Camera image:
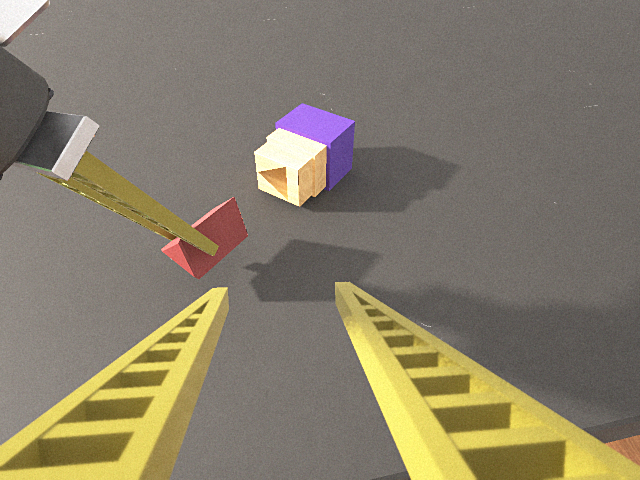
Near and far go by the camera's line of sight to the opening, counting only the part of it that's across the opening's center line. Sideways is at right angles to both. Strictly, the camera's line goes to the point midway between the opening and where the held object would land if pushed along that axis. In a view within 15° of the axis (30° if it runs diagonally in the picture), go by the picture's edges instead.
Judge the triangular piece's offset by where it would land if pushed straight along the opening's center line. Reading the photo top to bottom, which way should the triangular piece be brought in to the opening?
Toward the bottom

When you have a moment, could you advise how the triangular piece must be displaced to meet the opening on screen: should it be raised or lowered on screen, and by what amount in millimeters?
Lowered, 2.4 mm

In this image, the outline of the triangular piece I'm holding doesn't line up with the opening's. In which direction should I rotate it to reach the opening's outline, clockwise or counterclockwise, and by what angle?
Clockwise, 13°.

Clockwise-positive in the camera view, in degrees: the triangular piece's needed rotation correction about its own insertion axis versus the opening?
13°

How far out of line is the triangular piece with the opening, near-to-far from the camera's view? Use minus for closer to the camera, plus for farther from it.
-9.1 mm

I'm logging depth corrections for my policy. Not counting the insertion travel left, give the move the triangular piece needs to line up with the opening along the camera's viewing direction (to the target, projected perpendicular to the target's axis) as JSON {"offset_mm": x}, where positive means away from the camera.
{"offset_mm": 9.1}
